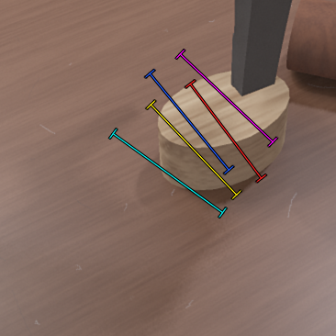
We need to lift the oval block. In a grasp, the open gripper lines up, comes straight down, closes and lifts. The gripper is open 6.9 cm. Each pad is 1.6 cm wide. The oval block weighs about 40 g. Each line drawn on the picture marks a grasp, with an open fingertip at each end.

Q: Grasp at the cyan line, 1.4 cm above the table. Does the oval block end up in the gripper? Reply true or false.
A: false
